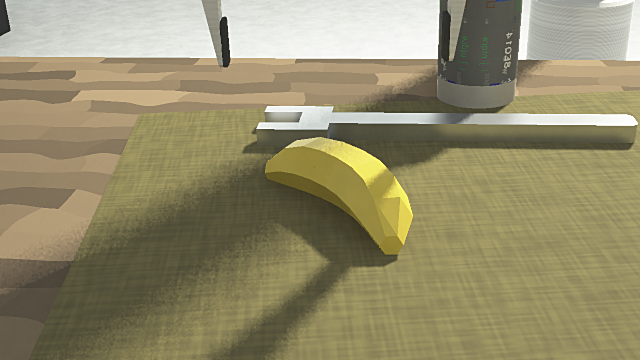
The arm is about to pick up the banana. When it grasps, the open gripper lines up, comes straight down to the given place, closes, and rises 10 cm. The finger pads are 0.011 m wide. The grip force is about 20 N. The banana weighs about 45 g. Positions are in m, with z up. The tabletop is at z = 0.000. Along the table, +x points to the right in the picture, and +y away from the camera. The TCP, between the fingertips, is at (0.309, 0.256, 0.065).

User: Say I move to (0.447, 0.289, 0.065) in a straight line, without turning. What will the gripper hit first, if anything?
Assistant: Nothing
